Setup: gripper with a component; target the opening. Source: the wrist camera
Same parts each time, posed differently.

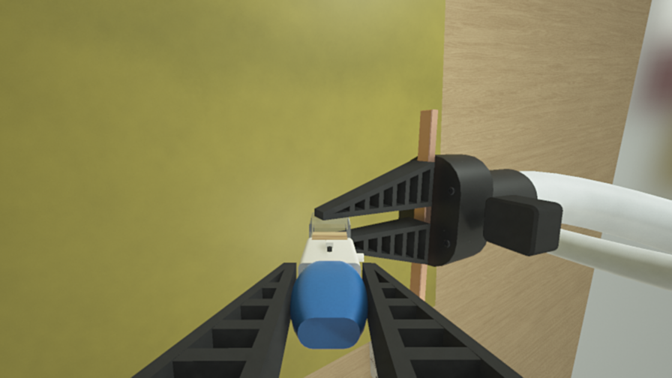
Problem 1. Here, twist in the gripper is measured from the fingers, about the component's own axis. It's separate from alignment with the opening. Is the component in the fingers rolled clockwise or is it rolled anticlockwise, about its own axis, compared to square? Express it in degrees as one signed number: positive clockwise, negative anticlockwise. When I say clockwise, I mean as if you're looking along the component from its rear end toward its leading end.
0.0

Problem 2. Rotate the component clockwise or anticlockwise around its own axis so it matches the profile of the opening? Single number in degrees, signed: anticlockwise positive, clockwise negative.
0.0

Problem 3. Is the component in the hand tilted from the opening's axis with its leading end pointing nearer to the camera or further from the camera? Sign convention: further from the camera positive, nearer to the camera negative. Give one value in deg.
0.0

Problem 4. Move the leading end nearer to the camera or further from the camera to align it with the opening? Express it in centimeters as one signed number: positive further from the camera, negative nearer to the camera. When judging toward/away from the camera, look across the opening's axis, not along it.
0.00
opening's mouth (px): (329, 235)
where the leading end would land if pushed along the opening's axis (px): (329, 235)

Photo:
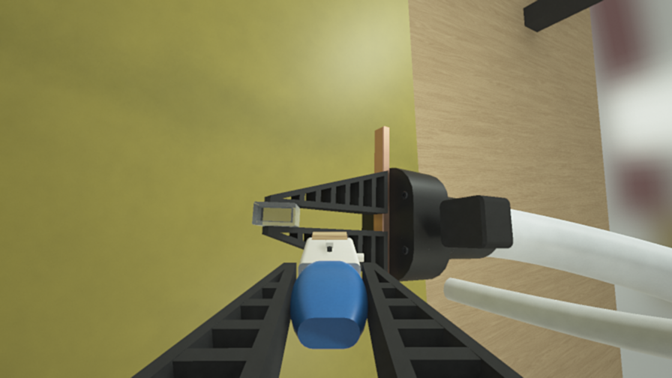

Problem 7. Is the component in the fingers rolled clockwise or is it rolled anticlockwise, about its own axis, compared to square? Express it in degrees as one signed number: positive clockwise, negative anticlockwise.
0.0

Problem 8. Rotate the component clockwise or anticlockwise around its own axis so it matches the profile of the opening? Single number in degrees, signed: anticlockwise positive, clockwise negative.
-1.6

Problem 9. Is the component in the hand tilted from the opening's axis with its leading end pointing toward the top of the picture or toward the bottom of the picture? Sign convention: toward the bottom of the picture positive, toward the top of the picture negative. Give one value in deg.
-19.3

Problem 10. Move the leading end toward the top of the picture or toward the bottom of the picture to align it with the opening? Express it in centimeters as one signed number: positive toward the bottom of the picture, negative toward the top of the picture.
-1.19
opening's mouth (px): (274, 213)
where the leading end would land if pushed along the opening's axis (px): (329, 238)

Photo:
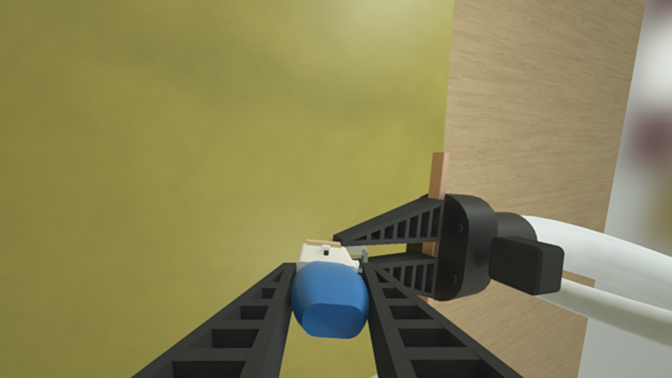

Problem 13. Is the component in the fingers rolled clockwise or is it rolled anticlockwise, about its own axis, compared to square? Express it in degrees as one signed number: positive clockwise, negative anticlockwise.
+6.3

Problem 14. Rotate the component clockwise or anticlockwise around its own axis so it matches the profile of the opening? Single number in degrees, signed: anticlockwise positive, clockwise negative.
+1.8

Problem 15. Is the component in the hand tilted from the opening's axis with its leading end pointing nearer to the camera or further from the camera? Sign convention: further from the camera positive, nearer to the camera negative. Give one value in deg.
-0.4

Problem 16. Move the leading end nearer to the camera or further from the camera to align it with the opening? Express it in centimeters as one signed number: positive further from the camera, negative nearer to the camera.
+1.18
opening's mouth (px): (347, 260)
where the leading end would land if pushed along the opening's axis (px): (322, 241)

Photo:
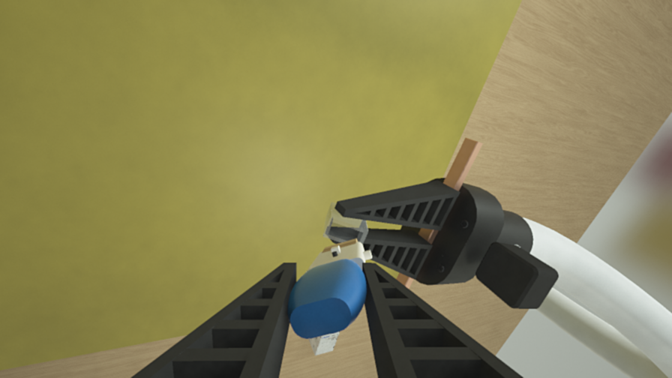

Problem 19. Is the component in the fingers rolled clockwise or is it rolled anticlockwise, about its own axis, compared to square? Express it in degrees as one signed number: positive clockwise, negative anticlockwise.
-17.3

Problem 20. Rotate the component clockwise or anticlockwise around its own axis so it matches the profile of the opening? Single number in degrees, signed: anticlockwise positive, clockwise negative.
-37.5

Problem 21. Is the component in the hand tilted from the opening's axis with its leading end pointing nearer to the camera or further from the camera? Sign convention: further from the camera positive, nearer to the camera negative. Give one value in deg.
+14.7

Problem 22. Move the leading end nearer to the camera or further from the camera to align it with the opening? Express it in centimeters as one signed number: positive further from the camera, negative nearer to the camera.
-0.42
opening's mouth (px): (345, 233)
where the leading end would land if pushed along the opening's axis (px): (342, 240)

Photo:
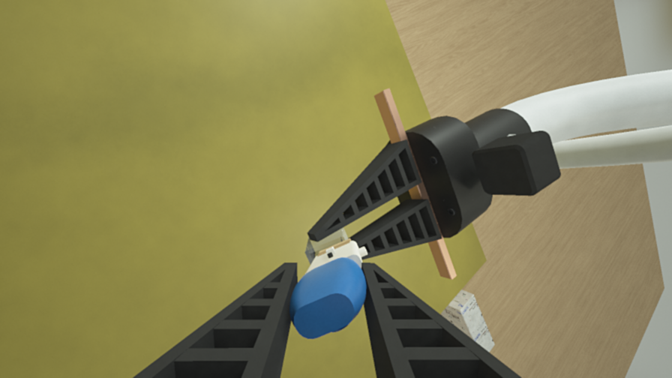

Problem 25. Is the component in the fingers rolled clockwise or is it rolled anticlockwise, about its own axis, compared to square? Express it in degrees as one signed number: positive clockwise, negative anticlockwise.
-24.5

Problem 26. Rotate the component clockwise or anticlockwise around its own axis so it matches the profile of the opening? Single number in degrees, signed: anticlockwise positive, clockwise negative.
-2.0

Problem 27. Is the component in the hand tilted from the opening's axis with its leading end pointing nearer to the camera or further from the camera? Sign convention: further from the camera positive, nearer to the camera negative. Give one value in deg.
+8.8

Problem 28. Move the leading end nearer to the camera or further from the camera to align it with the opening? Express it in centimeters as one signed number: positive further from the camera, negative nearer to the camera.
+0.27
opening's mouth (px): (328, 253)
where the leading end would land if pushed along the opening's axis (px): (337, 248)

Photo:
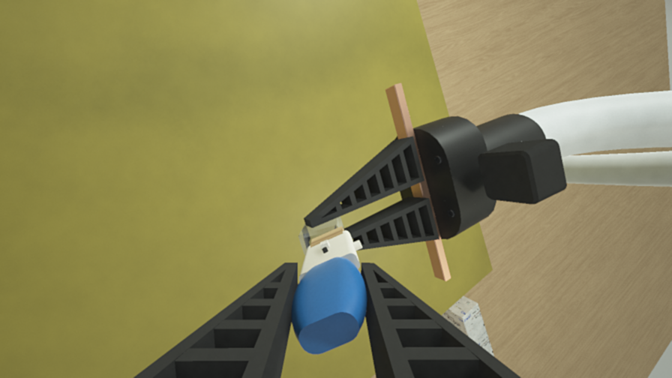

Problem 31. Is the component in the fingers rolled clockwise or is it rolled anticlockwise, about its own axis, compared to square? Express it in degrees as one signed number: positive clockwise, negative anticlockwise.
-25.0

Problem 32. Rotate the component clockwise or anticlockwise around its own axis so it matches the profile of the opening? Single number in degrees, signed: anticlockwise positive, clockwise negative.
-7.2

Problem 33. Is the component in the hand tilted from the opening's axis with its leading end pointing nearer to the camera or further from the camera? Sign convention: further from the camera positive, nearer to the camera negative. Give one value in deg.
+2.0

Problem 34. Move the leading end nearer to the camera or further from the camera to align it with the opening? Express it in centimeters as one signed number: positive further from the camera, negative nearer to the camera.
+0.44
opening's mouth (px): (320, 240)
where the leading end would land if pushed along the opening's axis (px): (330, 234)

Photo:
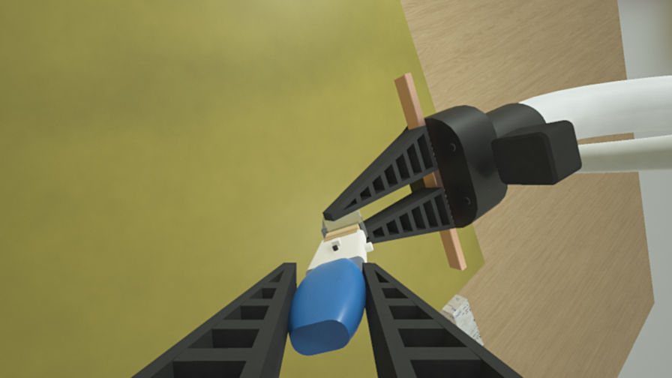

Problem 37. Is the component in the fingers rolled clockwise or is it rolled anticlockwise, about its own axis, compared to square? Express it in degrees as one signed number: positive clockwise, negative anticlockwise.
-20.9

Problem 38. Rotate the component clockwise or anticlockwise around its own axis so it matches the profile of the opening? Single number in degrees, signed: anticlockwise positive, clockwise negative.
-0.7

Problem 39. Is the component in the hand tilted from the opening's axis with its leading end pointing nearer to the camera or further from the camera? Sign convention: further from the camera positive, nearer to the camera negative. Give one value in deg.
-1.6
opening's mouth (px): (344, 233)
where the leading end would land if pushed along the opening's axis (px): (344, 233)
